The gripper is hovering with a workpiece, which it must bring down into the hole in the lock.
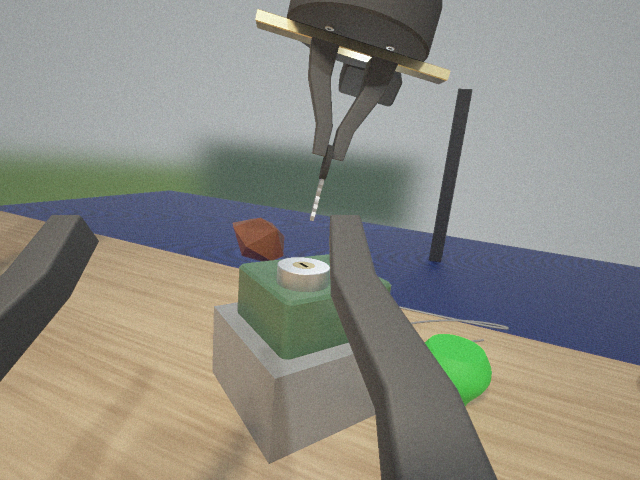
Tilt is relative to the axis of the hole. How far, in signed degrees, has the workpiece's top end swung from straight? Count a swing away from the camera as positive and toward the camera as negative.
+3.9°

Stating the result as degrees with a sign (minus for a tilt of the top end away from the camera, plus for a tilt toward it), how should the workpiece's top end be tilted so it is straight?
+3.9°

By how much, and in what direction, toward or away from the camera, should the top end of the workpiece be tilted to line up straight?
3.9° toward the camera

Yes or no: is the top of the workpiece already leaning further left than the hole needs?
no

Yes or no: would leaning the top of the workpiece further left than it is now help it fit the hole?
yes

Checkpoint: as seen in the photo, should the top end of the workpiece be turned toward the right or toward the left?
left

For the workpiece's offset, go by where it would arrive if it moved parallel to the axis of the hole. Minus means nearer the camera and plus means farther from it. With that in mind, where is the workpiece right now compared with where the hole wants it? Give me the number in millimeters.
+10.4 mm

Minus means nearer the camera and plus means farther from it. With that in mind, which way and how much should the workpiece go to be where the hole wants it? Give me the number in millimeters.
-10.4 mm

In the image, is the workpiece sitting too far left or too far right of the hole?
Right

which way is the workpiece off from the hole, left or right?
right
